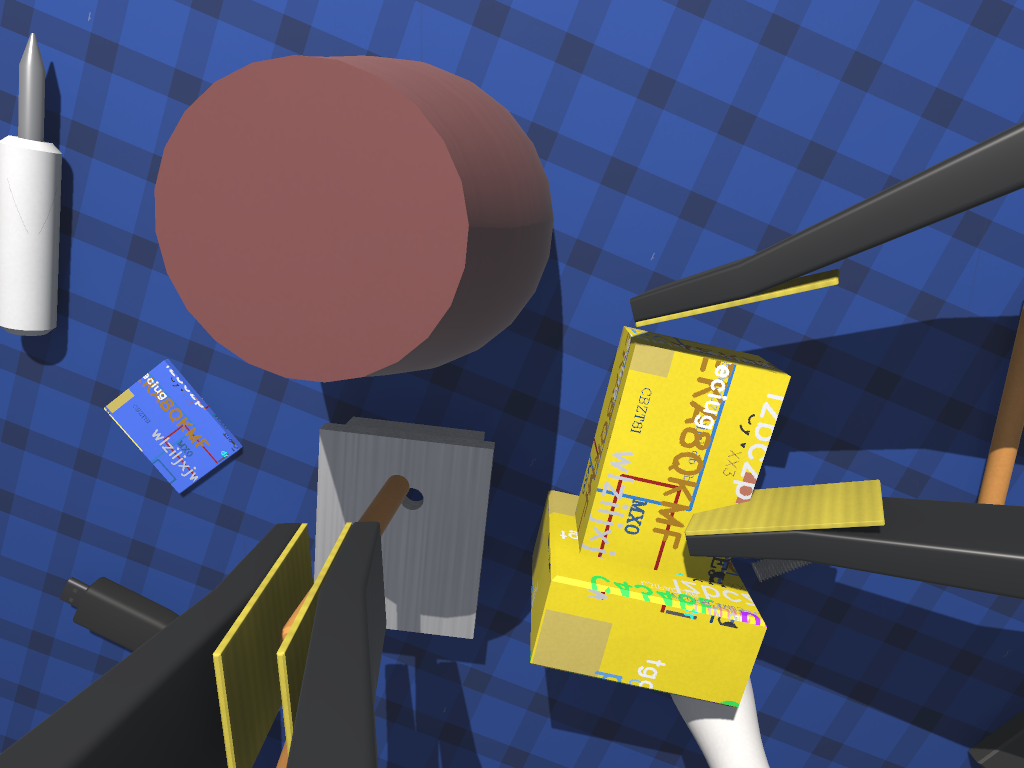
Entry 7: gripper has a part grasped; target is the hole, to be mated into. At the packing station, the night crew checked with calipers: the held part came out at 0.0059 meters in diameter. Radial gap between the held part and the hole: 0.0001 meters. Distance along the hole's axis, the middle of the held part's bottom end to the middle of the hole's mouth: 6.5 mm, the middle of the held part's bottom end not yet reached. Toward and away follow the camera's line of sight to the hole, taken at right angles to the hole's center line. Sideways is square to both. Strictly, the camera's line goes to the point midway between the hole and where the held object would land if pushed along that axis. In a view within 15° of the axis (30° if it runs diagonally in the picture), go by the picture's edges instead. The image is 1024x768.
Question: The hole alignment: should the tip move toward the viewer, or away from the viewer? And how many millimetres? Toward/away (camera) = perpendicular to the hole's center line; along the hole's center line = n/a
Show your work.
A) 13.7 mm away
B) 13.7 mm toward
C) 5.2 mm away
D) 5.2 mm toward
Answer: Tip at (398, 484), hole at (411, 499)
Gap along the axis ≈ 6.5 mm
Pushed straight in, it lands at (403, 474)
Its miss has a component of 18.5 px toward the viewer
Scale that way ≈ 3.55 px/mm
Offset = 18.5 / 3.55 = 5.2 mm
So: C
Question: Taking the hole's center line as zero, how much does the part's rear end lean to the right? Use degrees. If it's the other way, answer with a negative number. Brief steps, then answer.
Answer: Tip at (398, 484)
10 mm back along its center line: (387, 502)
If it were straight, that would be at (389, 501)
The difference has a component of 2.1 px to the left
At about 4.28 px/mm, that's 2.1 / 4.28 = 0.5 mm
Its rear end leans asin(0.5 / 10) = 3° that way, so its tip points to the right
So: -3
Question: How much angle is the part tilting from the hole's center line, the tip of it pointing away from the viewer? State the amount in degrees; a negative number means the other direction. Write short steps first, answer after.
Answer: If it were straight, the part would be seen about 26° from end-on
It's seen about 29° from end-on
Its rear end leans 29 - 26 = 3° away from the viewer, so its tip points toward the viewer
So: -3
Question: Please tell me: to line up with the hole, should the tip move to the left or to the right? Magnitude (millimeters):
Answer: 4.7 mm right
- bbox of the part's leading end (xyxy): [389, 476, 407, 493]
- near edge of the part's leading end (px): (402, 477)
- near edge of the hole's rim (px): (416, 489)
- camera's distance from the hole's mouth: 17.8 cm
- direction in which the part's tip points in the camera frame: [0.11, -0.27, 0.96]
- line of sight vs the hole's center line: 26 degrees
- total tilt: 4 degrees
